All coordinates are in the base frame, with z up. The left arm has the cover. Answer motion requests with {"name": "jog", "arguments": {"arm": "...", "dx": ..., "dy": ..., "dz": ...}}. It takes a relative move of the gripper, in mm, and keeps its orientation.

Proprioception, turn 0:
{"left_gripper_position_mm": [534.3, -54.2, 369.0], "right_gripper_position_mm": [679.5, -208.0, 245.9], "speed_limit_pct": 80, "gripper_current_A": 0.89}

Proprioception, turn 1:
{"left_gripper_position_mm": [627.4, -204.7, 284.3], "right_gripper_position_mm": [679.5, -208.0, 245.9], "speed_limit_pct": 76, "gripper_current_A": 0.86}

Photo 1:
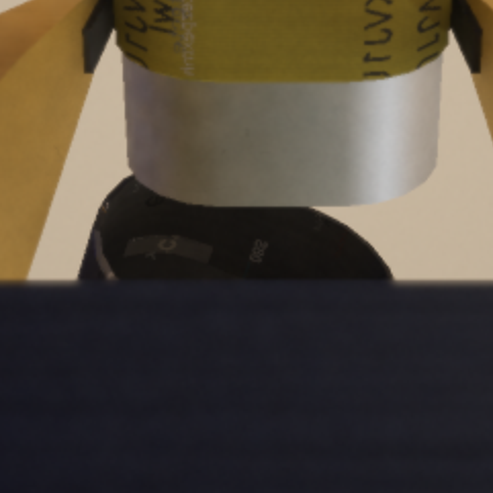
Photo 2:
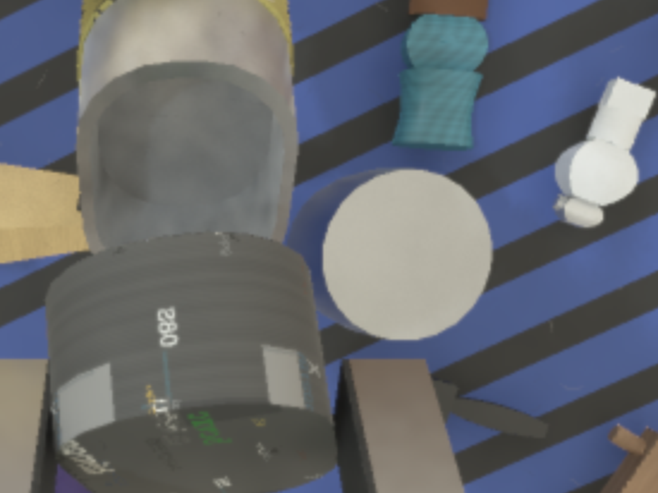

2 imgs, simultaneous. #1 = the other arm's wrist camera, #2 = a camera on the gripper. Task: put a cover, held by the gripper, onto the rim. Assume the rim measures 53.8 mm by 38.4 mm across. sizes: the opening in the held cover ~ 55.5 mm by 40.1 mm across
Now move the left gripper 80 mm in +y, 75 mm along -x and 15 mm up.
{"name": "jog", "arguments": {"arm": "left", "dx": -75.0, "dy": 80.0, "dz": 15.0}}
